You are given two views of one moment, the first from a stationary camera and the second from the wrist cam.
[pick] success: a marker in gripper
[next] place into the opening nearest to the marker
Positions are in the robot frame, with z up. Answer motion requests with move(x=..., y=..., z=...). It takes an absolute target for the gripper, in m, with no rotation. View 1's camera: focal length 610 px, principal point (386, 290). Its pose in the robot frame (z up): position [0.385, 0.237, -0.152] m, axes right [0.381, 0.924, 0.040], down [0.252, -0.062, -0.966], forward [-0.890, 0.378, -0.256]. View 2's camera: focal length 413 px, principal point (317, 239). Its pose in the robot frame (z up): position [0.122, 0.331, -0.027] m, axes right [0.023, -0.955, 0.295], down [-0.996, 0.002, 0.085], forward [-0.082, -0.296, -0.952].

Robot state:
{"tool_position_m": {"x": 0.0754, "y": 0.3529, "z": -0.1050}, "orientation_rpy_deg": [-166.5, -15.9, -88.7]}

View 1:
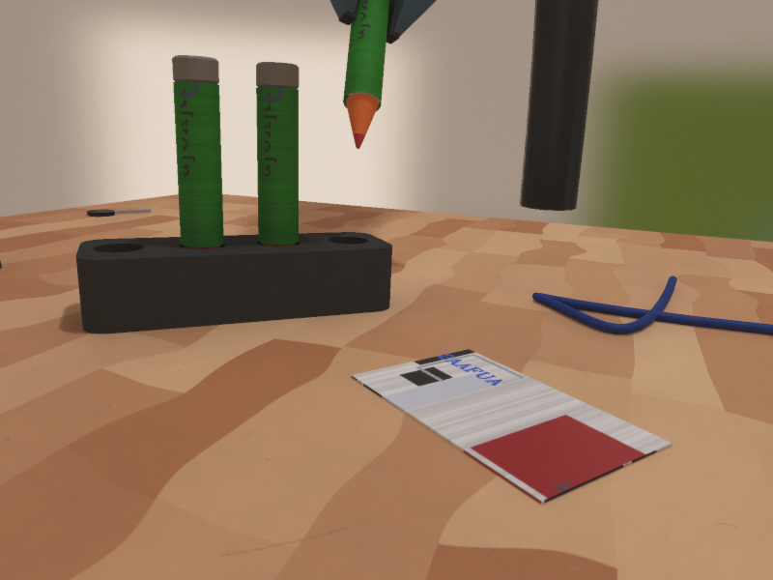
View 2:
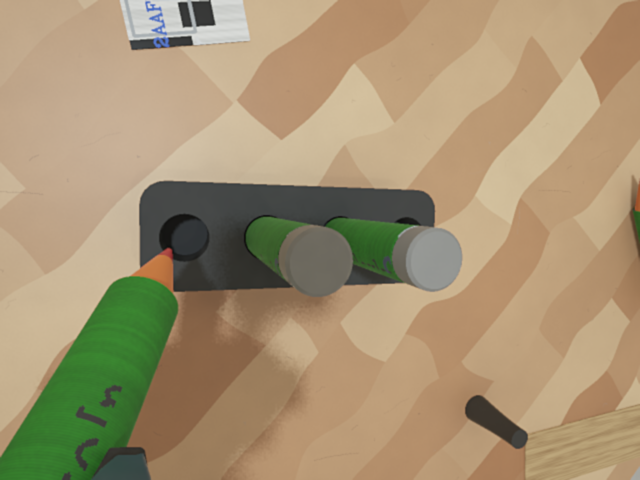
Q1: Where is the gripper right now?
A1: {"x": 0.0754, "y": 0.3529, "z": -0.1050}
